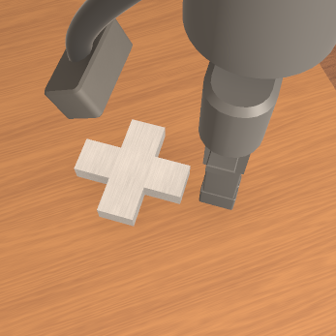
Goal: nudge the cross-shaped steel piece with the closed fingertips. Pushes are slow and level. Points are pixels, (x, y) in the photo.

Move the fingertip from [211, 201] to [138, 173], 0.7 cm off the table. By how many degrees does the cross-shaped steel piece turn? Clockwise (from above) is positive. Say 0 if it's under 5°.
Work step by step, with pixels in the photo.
In the photo, it goes mostly left.
The center of mass is at [132, 171].
The push's line passes through the center of mass.
Pushing left, through the center of mass, slides it with almost no turn.
Answer: 0
